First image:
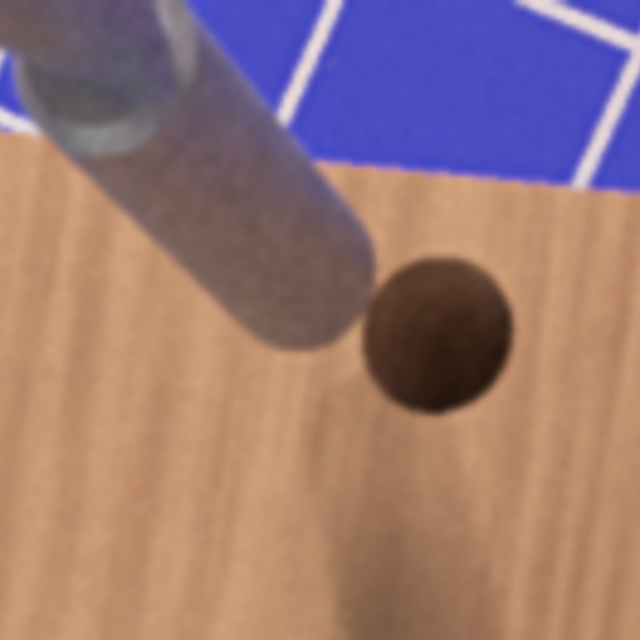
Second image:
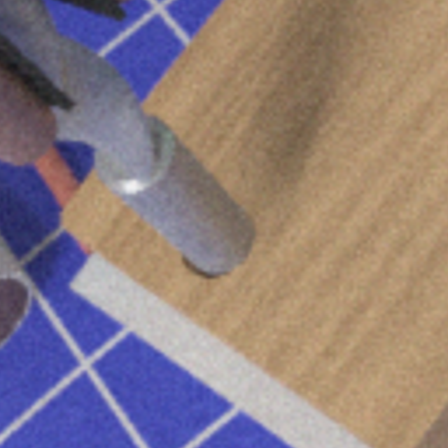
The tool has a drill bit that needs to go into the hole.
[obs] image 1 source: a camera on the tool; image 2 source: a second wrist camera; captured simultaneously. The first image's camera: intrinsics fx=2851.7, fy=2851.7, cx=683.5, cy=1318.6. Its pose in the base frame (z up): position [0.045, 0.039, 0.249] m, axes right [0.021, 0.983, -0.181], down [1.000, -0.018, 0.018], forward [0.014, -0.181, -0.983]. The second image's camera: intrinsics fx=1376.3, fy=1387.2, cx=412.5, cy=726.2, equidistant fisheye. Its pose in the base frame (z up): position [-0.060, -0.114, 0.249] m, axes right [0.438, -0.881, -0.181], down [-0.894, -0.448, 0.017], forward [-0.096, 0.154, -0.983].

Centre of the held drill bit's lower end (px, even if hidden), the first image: [305, 278]
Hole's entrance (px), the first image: [437, 335]
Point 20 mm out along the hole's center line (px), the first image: [358, 240]
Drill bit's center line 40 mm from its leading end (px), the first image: [88, 40]
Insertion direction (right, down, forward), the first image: [0.18, -0.02, 0.98]
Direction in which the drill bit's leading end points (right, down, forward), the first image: [0.18, -0.02, 0.98]
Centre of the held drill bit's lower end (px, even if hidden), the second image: [222, 241]
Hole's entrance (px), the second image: [213, 244]
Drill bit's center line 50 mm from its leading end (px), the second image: [97, 117]
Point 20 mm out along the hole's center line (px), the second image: [171, 203]
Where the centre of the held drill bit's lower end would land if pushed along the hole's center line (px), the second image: [244, 262]
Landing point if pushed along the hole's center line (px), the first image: [352, 329]
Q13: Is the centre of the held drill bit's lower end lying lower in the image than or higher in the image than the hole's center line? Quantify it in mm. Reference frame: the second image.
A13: Lower, 3.8 mm
